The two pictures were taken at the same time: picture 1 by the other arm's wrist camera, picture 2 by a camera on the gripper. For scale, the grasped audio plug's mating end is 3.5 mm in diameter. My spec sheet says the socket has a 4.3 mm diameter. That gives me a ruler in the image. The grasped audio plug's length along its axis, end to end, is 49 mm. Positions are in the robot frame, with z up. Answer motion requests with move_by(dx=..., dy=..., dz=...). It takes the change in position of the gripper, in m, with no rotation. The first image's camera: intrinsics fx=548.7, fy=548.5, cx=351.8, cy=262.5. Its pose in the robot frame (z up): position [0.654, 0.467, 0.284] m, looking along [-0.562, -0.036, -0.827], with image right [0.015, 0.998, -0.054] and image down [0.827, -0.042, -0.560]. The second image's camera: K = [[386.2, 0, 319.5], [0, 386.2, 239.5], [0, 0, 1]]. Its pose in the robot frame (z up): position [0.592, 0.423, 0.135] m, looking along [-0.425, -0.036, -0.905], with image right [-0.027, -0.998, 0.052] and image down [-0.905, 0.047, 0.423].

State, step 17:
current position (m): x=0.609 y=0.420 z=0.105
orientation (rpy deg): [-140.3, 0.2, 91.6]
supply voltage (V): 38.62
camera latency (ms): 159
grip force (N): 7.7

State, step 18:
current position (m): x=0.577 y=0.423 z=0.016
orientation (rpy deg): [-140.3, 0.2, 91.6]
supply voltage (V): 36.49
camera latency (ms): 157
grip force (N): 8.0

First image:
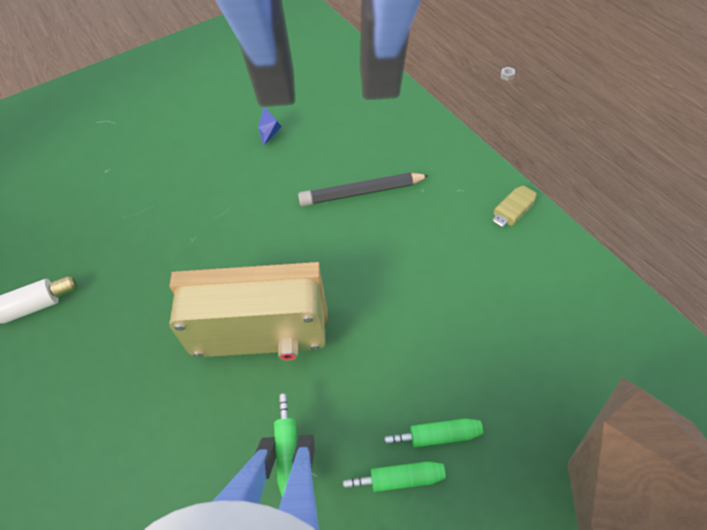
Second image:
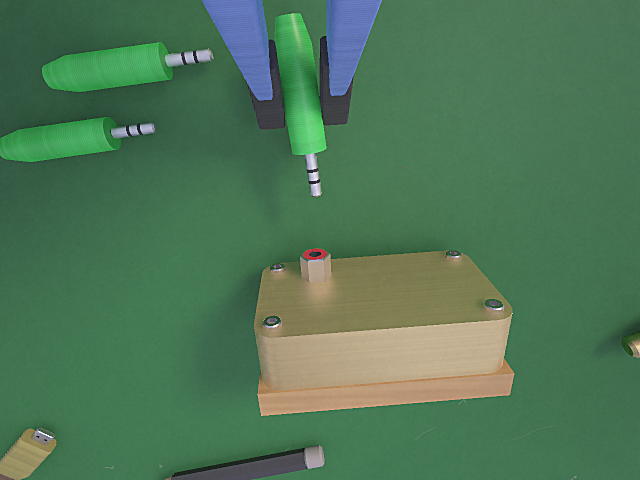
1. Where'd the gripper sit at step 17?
x=0.609 y=0.420 z=0.105
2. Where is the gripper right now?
x=0.577 y=0.423 z=0.016
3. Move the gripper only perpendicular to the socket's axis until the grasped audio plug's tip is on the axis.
move_by(dx=0.000, dy=0.002, dz=-0.002)
